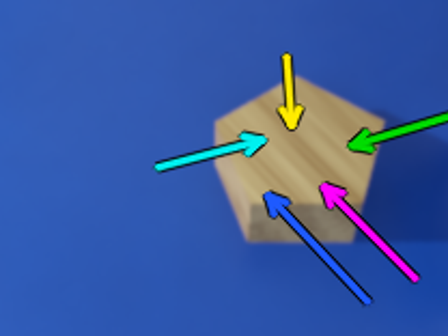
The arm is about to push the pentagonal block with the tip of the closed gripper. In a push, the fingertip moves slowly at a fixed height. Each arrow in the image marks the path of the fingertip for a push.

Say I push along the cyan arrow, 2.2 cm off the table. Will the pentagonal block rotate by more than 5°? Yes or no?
Yes

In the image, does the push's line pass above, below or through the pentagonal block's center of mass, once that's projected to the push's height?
Above it
